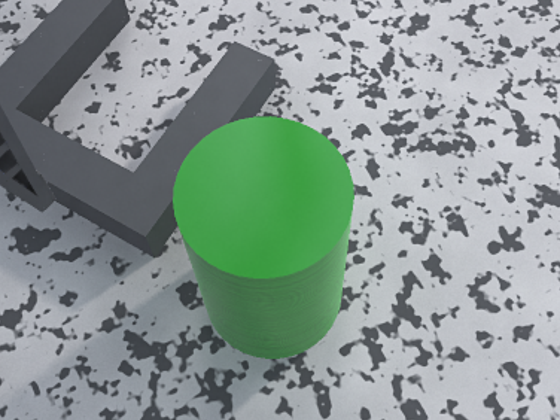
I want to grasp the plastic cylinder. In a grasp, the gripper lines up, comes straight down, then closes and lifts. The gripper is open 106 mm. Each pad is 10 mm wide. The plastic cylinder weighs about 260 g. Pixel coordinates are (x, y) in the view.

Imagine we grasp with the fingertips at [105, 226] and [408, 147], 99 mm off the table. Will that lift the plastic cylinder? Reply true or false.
false
